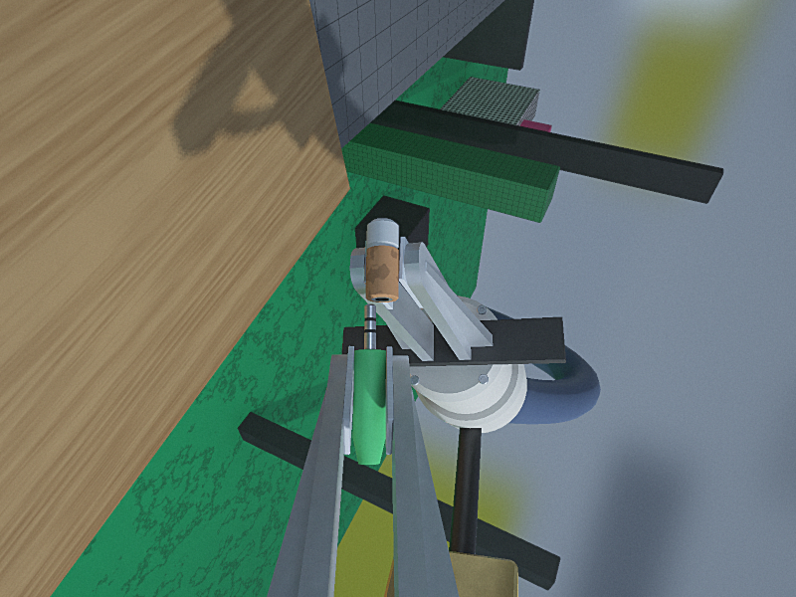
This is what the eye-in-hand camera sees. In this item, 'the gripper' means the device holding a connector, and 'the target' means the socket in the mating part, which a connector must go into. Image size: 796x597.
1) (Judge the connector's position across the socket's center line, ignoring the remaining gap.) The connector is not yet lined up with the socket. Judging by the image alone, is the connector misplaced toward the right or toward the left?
Toward the left
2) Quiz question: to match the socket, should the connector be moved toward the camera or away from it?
Toward it
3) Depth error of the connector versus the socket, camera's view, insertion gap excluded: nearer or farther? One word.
farther
